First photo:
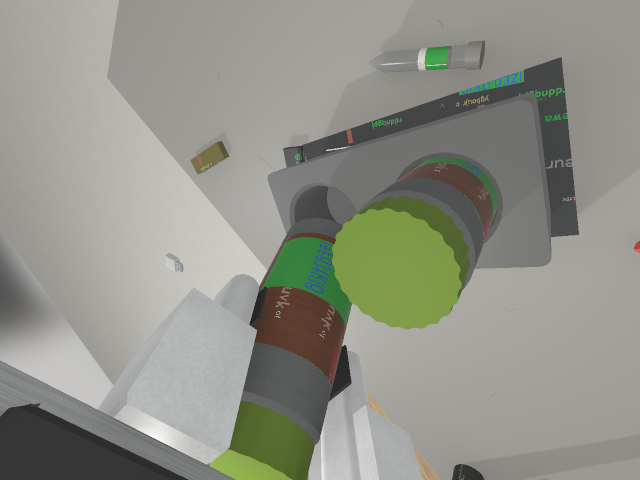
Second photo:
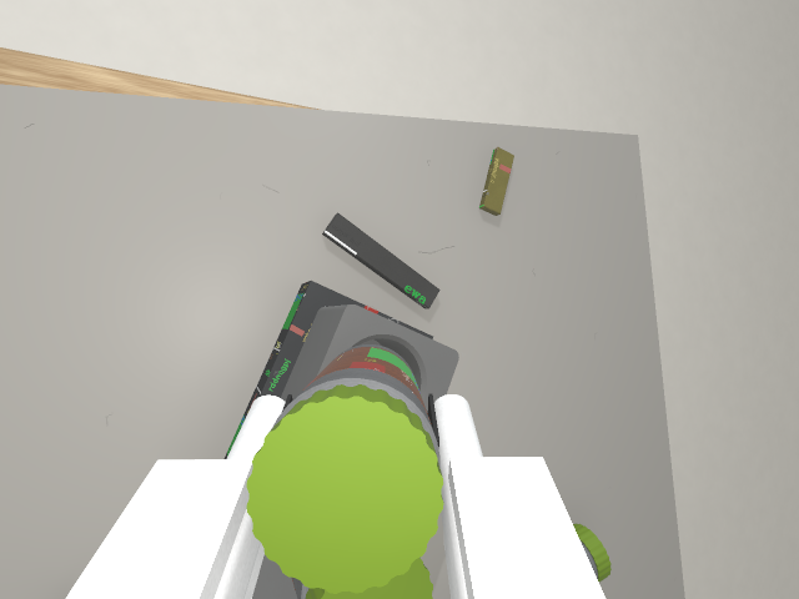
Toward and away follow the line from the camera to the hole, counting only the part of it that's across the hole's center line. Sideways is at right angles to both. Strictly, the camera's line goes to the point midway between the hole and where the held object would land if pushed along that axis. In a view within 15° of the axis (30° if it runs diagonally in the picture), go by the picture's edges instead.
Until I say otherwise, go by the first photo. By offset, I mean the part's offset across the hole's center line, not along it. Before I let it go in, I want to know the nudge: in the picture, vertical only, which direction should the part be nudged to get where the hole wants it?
Up
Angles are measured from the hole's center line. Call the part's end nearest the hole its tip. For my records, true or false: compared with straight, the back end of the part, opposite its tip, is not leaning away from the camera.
True
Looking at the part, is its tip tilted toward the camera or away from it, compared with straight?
away
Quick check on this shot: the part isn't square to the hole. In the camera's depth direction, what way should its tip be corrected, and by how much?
Toward the camera, 1.9°
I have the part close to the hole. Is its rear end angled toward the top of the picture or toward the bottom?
Bottom
